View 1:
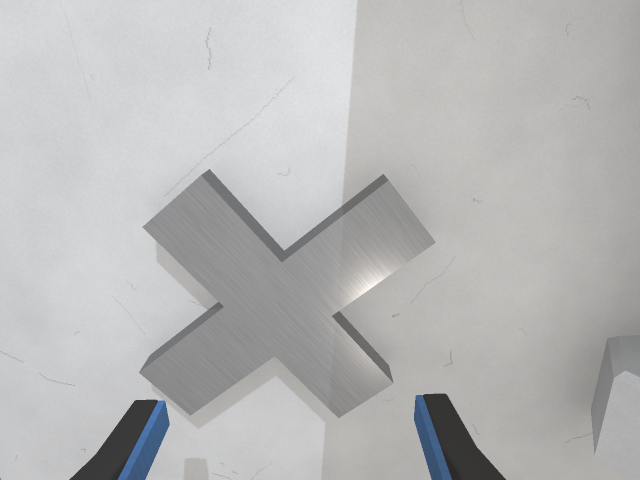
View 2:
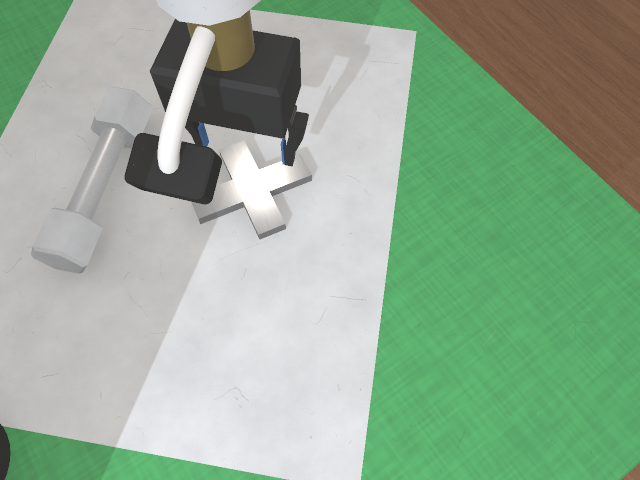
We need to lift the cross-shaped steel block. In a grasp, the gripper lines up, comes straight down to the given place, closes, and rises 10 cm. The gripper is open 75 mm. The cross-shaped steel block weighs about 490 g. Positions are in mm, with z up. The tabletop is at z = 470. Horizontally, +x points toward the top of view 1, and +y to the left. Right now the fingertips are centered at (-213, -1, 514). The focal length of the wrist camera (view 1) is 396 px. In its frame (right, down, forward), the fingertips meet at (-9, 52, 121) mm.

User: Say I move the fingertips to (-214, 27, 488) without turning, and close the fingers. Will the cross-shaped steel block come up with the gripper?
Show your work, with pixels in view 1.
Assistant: Open fingertips: (116, 363) and (321, 359)
Their height above the table: 18 mm
Way in: clear.
Between the pads: nothing. They close 7 mm short of it.
Answer: No
